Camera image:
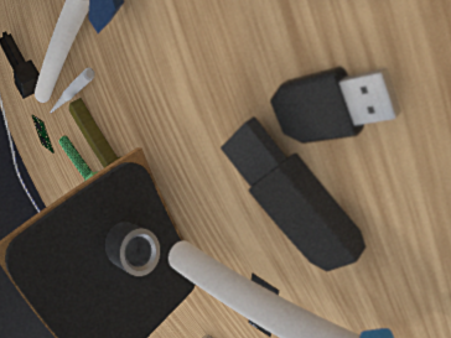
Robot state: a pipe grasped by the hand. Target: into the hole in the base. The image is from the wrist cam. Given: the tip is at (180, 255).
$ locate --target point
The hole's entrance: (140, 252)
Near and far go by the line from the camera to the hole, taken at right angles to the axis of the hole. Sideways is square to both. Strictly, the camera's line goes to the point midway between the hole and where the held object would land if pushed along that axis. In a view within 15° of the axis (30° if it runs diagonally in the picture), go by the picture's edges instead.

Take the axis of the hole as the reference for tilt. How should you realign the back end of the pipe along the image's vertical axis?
Tilt it up
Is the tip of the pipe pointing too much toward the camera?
Yes
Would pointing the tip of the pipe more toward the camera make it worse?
Yes
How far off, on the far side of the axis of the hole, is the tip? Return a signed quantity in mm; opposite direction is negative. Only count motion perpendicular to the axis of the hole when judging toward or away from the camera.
+4.1
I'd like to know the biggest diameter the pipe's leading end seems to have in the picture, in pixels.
30
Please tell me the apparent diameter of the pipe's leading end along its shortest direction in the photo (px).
21
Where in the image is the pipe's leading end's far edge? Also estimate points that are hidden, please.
(190, 259)
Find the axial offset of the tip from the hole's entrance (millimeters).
22.2
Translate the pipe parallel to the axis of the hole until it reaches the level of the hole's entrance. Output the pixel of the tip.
(152, 243)
